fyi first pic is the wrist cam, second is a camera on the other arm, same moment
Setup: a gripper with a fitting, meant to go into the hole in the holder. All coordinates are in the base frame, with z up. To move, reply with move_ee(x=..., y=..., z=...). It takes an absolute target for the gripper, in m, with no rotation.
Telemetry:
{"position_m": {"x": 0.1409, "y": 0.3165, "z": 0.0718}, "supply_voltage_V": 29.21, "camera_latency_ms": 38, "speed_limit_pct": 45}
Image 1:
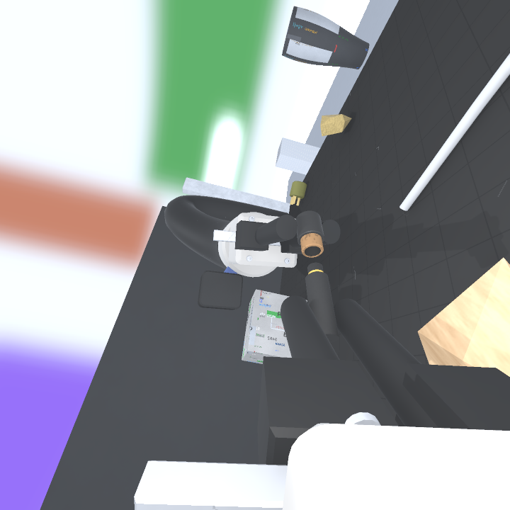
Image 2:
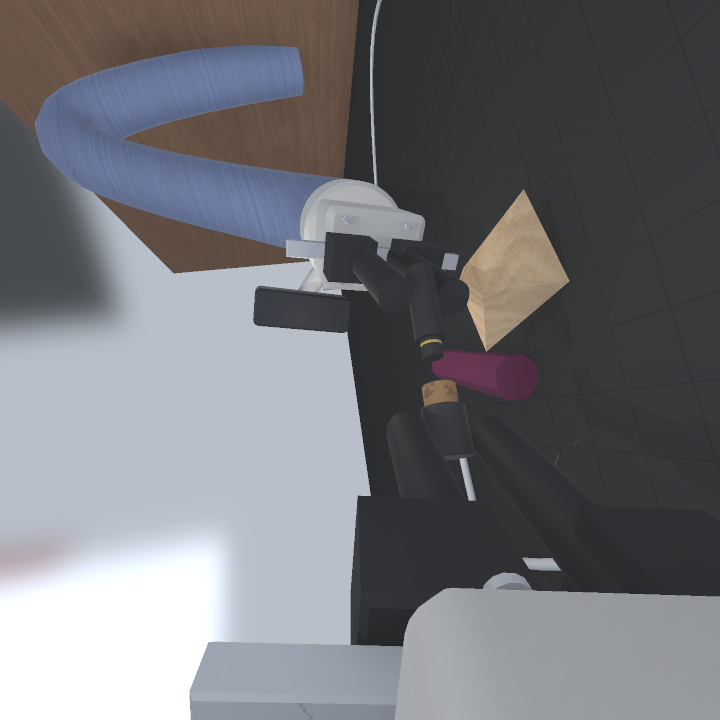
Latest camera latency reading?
38 ms
